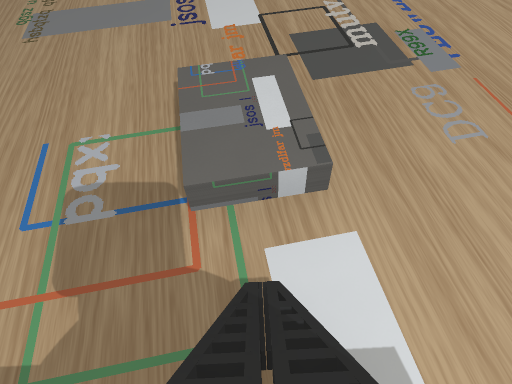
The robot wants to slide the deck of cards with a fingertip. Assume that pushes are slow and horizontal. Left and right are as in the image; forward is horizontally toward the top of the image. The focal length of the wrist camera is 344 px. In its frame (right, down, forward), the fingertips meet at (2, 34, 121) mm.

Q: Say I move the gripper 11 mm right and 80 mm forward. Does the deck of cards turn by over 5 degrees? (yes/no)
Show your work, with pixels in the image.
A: The push goes from (262, 289) to (282, 133).
In the image, it goes mostly up.
The center of mass is at (244, 122).
The push's line passes right of the center of mass.
Pushing up, right of the center of mass, turns it counterclockwise.
Answer: yes

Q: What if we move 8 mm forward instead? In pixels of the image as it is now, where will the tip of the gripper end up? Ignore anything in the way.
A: (262, 267)

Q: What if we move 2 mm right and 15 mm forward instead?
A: (266, 251)

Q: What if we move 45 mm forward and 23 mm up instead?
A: (259, 150)
